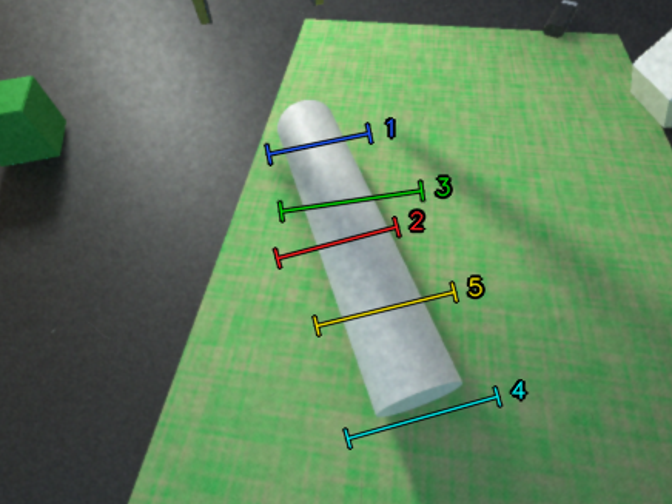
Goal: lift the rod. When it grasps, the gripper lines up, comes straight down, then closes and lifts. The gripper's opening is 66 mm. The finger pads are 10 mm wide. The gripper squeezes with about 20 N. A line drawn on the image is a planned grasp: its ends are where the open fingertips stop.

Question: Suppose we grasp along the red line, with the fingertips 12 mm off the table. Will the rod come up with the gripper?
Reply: Yes
